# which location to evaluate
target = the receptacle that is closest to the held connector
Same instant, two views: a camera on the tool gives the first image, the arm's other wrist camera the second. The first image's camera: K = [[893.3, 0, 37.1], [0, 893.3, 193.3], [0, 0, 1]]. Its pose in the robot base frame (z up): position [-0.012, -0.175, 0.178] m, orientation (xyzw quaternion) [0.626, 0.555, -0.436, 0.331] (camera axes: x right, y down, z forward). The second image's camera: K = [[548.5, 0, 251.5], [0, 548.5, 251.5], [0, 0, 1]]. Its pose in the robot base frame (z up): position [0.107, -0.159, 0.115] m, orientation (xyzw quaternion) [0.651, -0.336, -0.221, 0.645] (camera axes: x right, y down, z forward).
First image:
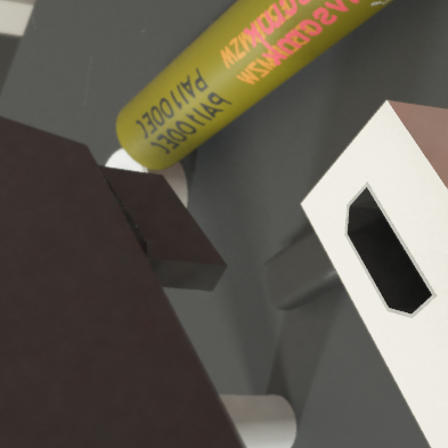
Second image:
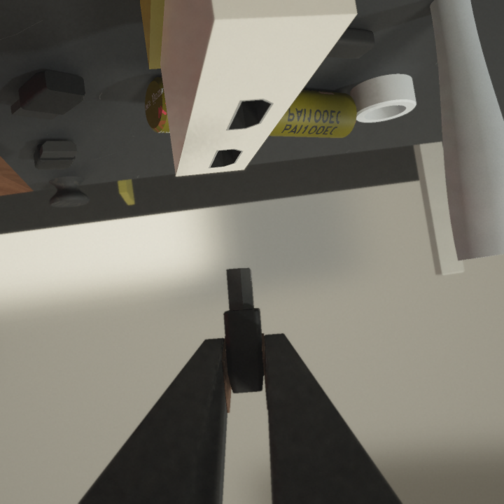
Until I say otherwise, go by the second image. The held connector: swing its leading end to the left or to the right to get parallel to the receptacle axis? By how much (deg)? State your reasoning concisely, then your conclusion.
Leading end at (239, 269)
30 mm back along its center line: (246, 360)
If it were straight, that would be at (252, 359)
The difference has a component of 6.2 px to the left
At about 3.03 px/mm, that's 6.2 / 3.03 = 2.0 mm
Its back end leans asin(2.0 / 30) = 4° that way, so its leading end points to the right
Answer: 4° left

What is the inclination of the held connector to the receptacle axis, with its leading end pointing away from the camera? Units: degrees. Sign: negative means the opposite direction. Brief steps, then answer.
If it were straight, the held connector would be seen about 88° from end-on
It's seen about 87° from end-on
Its back end leans 88 - 87 = 1° nearer to the camera, so its leading end points further from the camera
Answer: 1

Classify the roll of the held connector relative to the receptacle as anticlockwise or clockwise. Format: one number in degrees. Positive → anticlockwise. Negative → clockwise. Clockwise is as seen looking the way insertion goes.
13
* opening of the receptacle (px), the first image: (382, 254)
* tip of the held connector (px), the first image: (183, 238)
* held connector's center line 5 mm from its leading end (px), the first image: (154, 234)
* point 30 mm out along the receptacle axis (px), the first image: (227, 245)
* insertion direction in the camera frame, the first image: [0.91, 0.07, 0.40]
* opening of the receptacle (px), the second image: (225, 158)
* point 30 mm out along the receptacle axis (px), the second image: (238, 245)
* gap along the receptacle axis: 38.0 mm
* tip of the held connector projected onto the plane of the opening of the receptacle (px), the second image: (223, 158)
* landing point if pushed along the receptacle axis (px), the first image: (385, 250)
